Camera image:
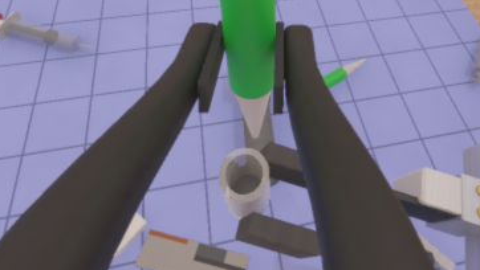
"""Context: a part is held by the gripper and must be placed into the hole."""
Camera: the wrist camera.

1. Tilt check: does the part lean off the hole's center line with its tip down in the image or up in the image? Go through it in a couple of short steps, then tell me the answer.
Tip at [255, 134]
50 mm back along its center line: [249, 27]
If it were straight, that would be at [248, 60]
The difference has a component of 34.7 px up in the image
At about 4.06 px/mm, that's 34.7 / 4.06 = 8.5 mm
Its tail end leans asin(8.5 / 50) = 10° that way, so its tip points down in the image
Answer: down

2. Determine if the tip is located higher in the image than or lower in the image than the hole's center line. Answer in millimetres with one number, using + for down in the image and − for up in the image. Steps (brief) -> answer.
Tip at [255, 134], hole at [244, 173]
Gap along the axis ≈ 29.4 mm
Pushed straight in, it lands at [257, 161]
Its miss has a component of 12.2 px up in the image
Scale that way ≈ 3.1 px/mm
Offset = 12.2 / 3.1 = 3.9 mm
Answer: -3.9

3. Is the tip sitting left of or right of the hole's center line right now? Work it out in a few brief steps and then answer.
Tip at [255, 134], hole at [244, 173]
Gap along the axis ≈ 29.4 mm
Pushed straight in, it lands at [257, 161]
Its miss has a component of 12.7 px right
Scale that way ≈ 2.89 px/mm
Offset = 12.7 / 2.89 = 4.4 mm
Answer: right
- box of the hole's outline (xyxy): [225, 154, 262, 194]
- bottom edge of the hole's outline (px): [242, 194]
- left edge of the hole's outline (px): [225, 173]
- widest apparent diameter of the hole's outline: 41 px
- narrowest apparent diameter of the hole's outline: 37 px
